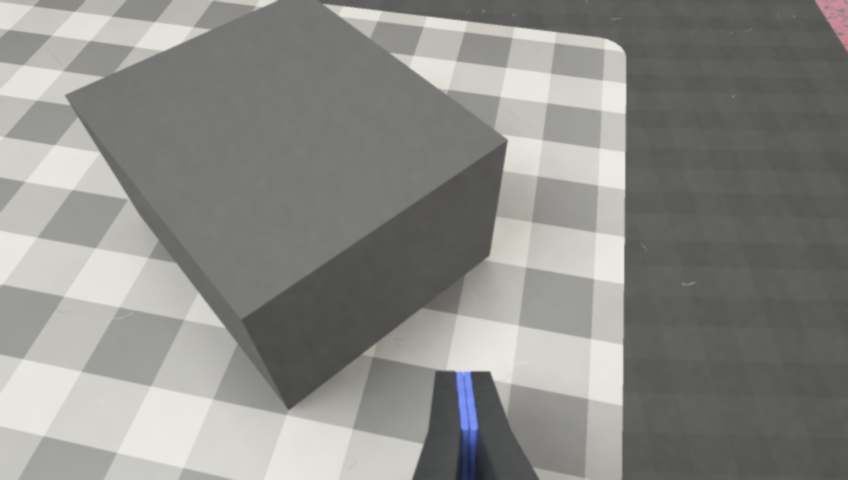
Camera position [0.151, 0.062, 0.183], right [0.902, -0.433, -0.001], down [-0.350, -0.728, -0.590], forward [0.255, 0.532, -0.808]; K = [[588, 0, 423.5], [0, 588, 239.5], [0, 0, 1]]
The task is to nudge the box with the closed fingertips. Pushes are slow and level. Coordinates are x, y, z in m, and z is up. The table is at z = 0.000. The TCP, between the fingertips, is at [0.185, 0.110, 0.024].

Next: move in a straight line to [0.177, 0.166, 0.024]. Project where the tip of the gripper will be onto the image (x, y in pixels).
[357, 269]

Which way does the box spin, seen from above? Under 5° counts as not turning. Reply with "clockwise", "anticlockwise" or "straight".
straight
